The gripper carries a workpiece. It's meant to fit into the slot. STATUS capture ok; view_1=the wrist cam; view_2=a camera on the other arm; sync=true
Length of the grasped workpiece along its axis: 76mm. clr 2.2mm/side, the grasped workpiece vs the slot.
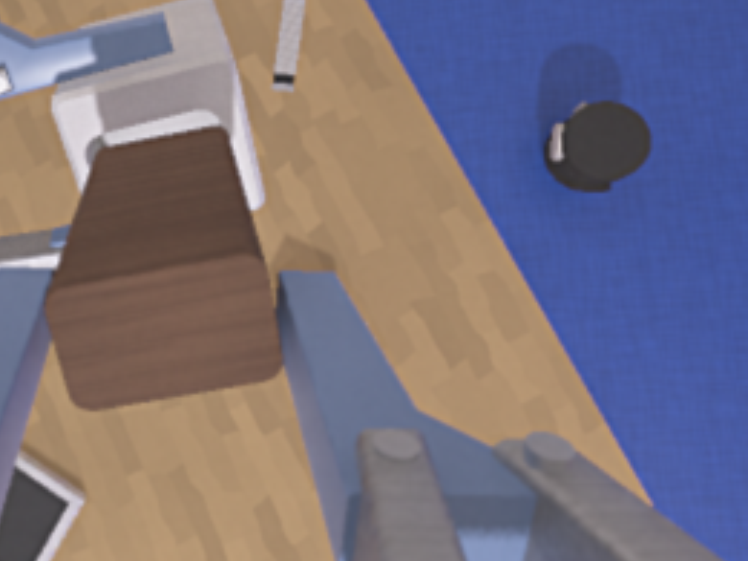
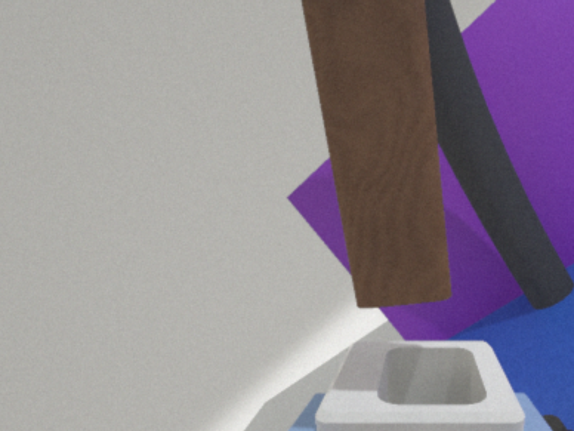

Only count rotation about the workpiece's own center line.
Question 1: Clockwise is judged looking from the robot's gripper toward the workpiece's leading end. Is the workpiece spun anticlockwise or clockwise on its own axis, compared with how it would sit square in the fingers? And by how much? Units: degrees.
12° anticlockwise
